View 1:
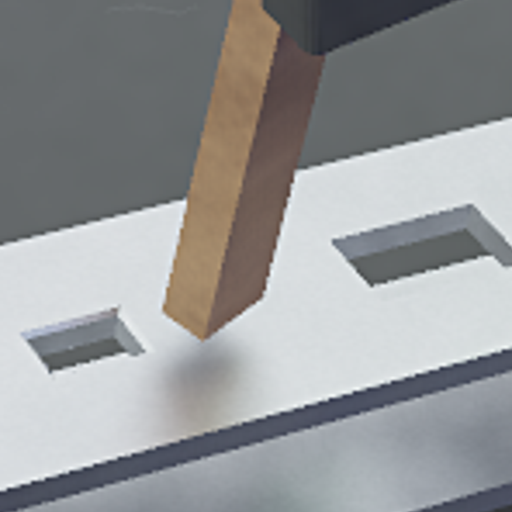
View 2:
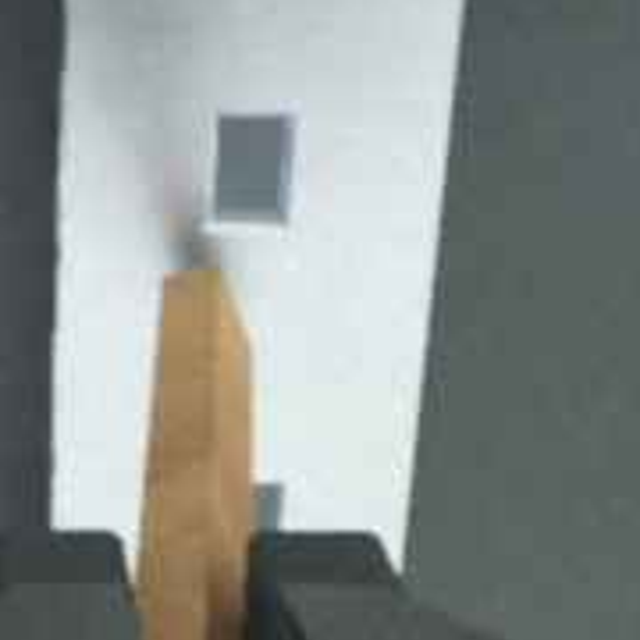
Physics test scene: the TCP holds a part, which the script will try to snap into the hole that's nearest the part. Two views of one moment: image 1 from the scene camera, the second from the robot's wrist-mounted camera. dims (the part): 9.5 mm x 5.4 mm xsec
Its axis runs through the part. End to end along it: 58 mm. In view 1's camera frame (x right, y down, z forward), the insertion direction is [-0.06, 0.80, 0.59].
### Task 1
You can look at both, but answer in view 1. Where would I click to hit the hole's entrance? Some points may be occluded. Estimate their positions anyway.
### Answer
(87, 341)
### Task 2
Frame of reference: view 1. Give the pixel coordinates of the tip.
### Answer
(212, 306)
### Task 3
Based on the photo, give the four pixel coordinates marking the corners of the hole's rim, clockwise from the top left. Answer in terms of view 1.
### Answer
(26, 334), (118, 310), (147, 348), (55, 373)
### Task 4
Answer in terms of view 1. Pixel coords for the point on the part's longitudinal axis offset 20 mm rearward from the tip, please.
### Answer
(248, 156)
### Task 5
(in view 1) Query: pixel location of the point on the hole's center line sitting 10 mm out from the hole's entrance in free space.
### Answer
(97, 263)
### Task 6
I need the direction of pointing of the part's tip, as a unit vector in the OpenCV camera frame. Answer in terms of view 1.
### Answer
[-0.11, 0.75, 0.65]
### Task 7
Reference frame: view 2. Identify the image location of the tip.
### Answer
(208, 314)
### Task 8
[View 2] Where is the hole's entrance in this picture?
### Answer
(250, 173)
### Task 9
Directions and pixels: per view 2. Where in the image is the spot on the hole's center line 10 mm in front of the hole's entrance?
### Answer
(260, 223)
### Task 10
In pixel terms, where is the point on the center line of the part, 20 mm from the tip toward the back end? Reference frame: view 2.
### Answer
(202, 434)
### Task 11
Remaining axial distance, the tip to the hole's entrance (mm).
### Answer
4 mm
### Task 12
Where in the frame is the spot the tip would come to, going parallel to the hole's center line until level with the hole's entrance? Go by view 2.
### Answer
(205, 295)
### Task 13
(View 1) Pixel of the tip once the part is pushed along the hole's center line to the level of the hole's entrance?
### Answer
(207, 333)
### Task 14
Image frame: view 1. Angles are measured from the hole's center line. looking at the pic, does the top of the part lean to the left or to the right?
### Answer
right
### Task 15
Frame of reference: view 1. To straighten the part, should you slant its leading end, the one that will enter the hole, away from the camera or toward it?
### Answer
toward
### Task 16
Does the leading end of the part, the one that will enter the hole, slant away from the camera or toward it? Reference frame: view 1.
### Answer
away
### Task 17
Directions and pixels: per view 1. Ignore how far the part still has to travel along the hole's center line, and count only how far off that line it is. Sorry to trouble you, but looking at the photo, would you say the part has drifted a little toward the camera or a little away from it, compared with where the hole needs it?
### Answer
away
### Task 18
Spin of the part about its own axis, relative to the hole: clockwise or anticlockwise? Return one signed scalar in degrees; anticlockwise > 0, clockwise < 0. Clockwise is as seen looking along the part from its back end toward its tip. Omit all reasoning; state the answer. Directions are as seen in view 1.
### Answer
22
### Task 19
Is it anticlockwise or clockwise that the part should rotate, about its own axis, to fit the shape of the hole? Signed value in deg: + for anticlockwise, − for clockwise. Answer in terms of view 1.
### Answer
-22
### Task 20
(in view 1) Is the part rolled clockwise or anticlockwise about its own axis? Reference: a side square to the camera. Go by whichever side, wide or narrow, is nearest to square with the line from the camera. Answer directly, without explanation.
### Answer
Clockwise
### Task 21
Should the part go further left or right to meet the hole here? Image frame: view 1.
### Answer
left
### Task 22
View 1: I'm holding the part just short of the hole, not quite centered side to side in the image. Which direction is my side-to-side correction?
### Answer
Leftward.
